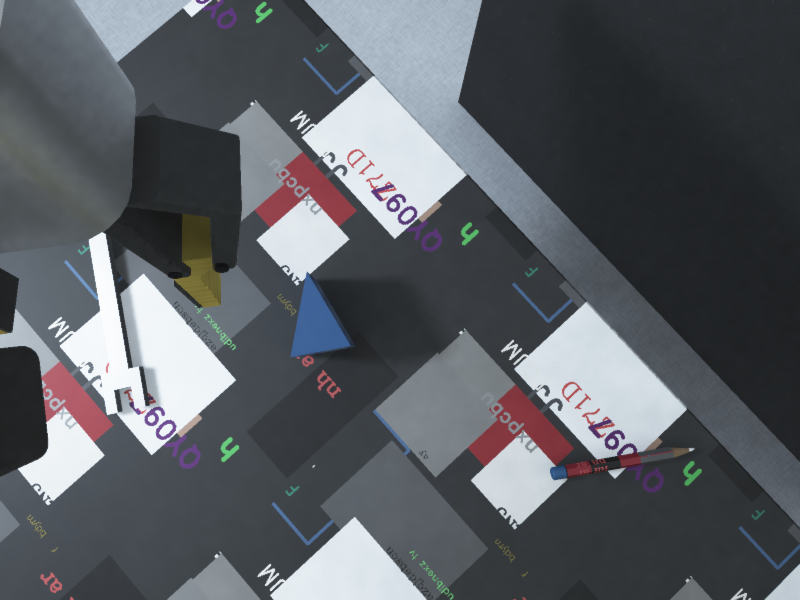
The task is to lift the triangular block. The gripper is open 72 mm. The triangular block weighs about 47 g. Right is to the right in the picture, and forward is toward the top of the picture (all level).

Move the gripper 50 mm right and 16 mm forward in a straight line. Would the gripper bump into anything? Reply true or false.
false
